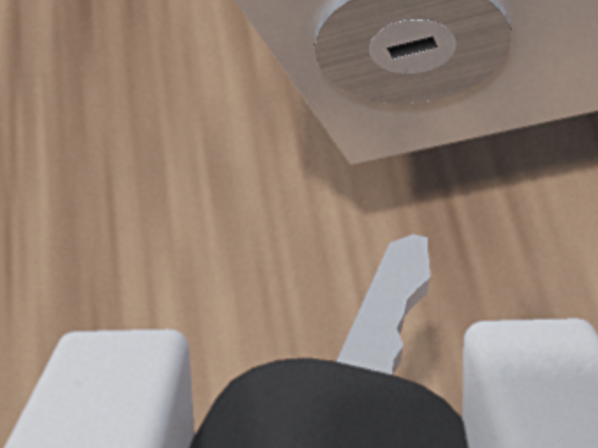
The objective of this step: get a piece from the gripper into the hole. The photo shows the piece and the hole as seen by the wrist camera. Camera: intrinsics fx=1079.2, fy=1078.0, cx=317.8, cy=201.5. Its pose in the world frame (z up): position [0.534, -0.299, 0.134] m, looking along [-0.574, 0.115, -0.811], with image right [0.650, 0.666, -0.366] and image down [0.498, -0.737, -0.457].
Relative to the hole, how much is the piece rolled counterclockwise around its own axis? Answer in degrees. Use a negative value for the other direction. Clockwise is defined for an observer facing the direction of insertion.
-21

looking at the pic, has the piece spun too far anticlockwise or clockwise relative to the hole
clockwise

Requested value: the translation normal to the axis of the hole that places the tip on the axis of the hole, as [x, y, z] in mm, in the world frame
[0.5, 0.5, -1.6]

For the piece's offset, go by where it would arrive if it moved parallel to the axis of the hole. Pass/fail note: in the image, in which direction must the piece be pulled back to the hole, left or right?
Right

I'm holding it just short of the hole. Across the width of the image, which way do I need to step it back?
To the right.

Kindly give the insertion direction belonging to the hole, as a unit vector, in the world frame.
[-0.73, 0.69, 0.00]

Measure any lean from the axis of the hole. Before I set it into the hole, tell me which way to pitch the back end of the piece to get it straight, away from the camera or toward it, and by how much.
Away from the camera by 32°

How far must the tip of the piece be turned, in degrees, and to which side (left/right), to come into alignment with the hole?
14 degrees, left

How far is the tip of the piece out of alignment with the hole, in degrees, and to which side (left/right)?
14 degrees, right

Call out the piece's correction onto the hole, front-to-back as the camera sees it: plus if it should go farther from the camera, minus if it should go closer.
+1.4 mm

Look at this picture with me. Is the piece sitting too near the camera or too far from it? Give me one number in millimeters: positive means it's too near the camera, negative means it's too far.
+1.4 mm
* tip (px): [418, 243]
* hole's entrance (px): [412, 47]
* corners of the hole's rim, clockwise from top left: [386, 47], [432, 35], [438, 47], [392, 58]
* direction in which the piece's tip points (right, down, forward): [0.29, -0.48, 0.83]
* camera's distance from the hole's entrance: 15.6 cm
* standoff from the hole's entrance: 3.23 cm
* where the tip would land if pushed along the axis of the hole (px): [404, 41]
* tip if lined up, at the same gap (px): [427, 248]
